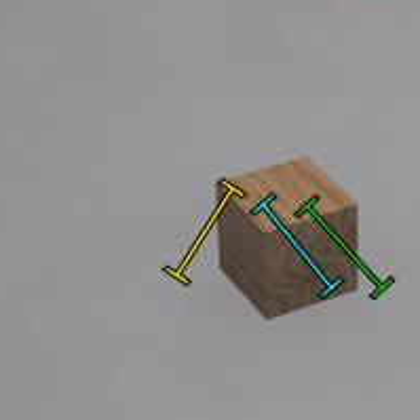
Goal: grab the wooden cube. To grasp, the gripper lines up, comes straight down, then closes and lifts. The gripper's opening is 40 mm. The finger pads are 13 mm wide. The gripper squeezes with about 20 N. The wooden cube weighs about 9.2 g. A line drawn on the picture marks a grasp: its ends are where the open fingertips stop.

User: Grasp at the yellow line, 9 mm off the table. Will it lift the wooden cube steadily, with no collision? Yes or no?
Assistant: No
